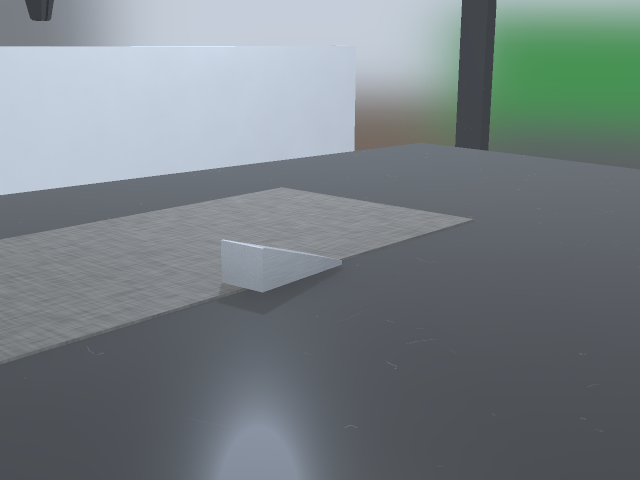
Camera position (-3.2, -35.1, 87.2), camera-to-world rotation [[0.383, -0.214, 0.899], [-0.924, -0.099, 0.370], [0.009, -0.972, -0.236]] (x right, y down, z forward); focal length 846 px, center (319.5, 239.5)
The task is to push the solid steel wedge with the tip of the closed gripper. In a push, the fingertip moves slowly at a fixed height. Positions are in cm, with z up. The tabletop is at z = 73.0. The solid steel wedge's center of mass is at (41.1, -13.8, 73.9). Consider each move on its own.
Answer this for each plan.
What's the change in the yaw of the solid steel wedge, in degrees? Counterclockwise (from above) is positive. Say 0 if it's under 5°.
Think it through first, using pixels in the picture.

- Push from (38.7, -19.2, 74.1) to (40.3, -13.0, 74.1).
Center of mass: (273, 262)
Path: (342, 280) to (255, 261)
Looking along the push, its line passes 0.9 cm left of the center of mass.
Pushing on the left turns it clockwise.
Answer: -26

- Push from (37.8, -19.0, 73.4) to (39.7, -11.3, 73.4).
Center of mass: (273, 262)
Path: (332, 294) to (225, 270)
Looking along the push, its line passes 1.9 cm left of the center of mass.
Pushing on the left turns it clockwise.
Answer: -55

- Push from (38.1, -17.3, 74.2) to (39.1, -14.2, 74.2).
Center of mass: (273, 262)
Path: (307, 276) to (264, 266)
Looking along the push, its line passes 1.8 cm left of the center of mass.
Pushing on the left turns it clockwise.
Answer: -19
